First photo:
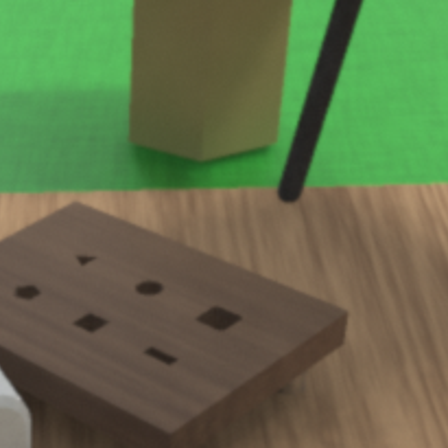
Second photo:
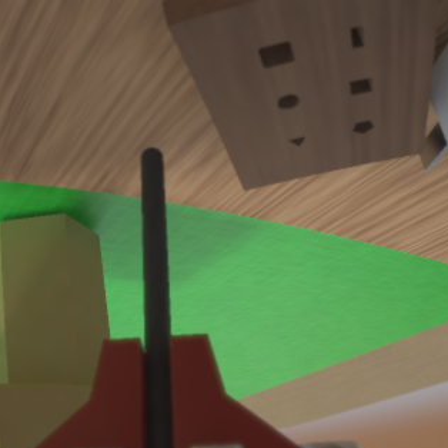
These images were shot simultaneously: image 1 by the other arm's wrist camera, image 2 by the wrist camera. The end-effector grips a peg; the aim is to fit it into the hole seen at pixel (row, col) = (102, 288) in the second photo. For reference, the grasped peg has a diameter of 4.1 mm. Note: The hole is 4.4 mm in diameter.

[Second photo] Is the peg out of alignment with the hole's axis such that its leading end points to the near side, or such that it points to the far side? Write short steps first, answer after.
If it were straight, the peg would be seen about 56° from end-on
It's seen about 48° from end-on
Its rear end leans 56 - 48 = 8° to the near side, so its leading end points to the far side
Final answer: Far side

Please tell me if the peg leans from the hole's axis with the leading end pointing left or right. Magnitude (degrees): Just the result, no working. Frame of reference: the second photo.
Right, 4°

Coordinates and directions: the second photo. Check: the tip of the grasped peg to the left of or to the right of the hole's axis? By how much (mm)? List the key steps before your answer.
Leading end at [151, 150], hole at [288, 102]
Gap along the axis ≈ 7.8 mm
Pushed straight in, it lands at [146, 116]
Its miss has a component of 142.7 px left
Scale that way ≈ 5.36 px/mm
Offset = 142.7 / 5.36 = 26.6 mm
Final answer: Left, 26.6 mm

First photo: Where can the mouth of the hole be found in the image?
[149, 287]

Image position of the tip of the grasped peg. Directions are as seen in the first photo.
[286, 201]

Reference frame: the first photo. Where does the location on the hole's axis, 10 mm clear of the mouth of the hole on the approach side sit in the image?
[151, 233]

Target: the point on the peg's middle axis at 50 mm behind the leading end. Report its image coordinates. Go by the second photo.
[160, 420]

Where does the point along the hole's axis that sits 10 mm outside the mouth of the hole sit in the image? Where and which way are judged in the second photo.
[301, 144]

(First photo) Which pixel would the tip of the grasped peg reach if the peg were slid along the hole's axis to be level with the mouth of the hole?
[281, 242]
